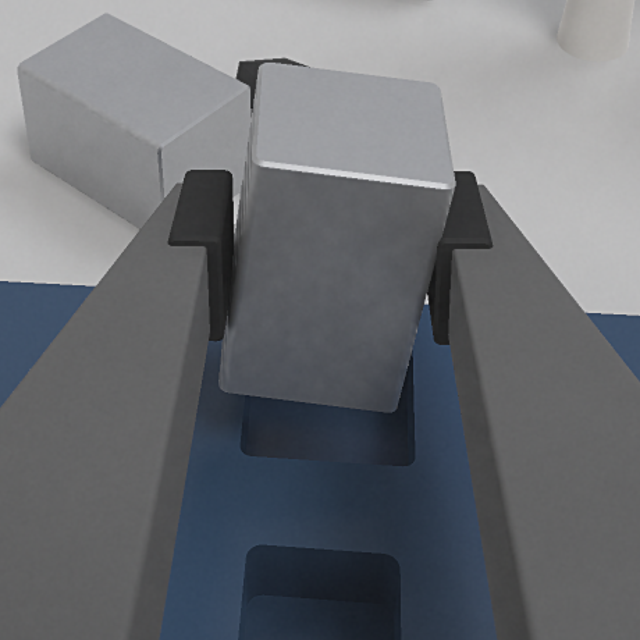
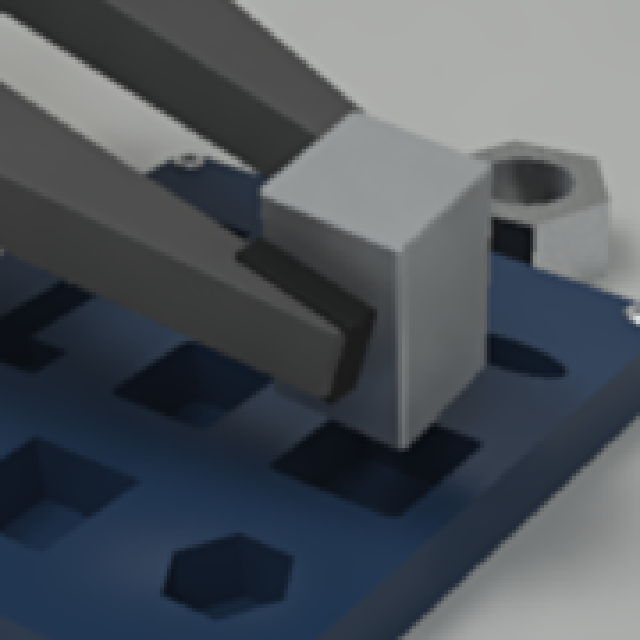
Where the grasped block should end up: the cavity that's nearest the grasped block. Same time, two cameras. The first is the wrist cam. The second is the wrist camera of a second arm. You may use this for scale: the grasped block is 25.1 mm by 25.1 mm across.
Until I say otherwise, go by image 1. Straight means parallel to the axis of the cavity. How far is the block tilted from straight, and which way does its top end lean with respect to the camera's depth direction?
6 degrees, top end away from the camera
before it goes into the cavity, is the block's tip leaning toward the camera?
yes
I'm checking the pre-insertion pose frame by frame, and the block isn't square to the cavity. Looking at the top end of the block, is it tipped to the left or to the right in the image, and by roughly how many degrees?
To the right, about 7°
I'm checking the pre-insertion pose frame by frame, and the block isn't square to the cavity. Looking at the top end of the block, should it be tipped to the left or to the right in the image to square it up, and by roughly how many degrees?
To the left, about 7°
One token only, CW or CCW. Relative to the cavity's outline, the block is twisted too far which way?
CCW
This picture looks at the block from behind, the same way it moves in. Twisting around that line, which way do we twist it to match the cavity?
Clockwise.
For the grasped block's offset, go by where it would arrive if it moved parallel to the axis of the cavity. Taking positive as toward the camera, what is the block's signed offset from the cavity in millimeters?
+1.4 mm
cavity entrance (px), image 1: (329, 392)
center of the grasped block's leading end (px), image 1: (307, 343)
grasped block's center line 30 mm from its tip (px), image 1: (340, 177)
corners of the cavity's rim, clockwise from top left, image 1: (252, 325), (412, 334), (415, 467), (238, 455)
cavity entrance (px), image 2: (377, 455)
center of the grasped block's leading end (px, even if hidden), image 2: (381, 378)
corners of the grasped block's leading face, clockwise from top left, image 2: (274, 392), (360, 310), (484, 364), (402, 450)
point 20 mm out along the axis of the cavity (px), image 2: (373, 350)
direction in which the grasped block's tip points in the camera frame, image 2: [-0.07, 0.68, 0.73]
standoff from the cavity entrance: 12.4 mm
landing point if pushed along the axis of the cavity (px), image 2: (383, 442)
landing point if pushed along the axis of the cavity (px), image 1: (306, 398)
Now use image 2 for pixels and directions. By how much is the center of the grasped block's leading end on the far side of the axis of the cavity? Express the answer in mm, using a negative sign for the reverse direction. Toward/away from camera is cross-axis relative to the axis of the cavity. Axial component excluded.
3.6
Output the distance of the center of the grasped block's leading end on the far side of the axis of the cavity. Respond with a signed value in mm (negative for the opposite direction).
3.6
